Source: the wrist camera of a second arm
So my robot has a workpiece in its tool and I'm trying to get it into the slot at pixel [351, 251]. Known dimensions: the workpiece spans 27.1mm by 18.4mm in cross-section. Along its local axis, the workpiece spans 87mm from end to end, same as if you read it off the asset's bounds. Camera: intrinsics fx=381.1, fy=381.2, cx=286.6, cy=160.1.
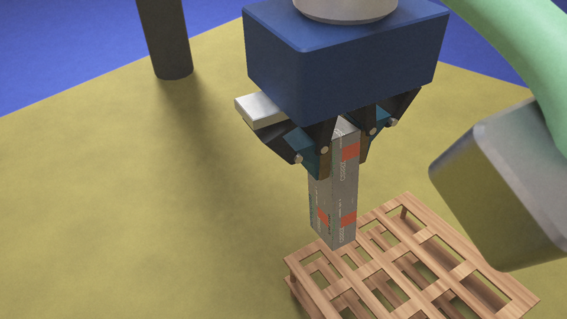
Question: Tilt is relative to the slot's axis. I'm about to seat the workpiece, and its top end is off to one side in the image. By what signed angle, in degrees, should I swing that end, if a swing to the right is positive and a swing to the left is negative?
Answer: 4°

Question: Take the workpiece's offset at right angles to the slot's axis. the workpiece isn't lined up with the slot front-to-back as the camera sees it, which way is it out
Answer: forward, toward the camera

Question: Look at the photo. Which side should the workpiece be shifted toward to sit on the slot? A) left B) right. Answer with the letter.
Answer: B

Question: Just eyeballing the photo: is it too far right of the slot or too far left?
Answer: It's too far left.

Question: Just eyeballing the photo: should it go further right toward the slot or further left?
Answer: It should go further right.

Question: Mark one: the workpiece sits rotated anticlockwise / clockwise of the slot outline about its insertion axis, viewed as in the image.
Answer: clockwise

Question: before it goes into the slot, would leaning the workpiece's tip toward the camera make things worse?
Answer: yes

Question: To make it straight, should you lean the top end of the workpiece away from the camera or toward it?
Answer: toward
